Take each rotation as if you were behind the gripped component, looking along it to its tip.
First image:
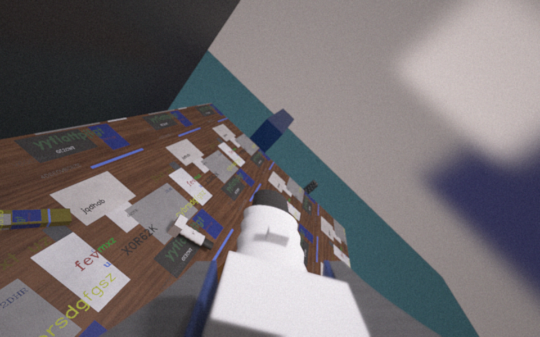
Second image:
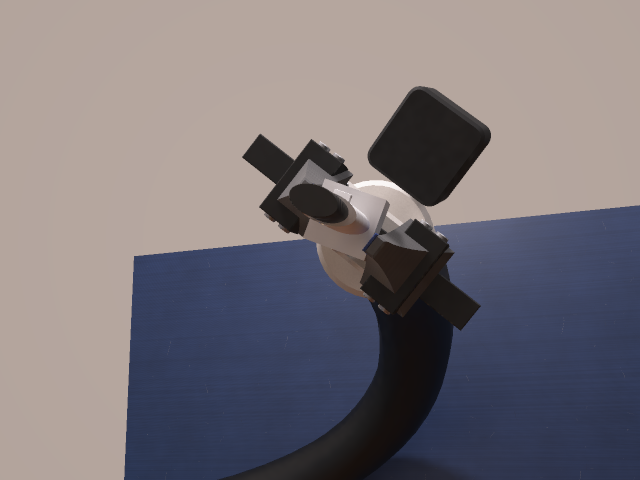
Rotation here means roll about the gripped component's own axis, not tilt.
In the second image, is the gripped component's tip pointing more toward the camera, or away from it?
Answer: Toward

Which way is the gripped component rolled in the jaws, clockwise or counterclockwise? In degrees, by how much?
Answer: Clockwise, 18 deg

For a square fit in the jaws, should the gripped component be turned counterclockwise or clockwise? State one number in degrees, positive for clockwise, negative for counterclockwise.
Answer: -18
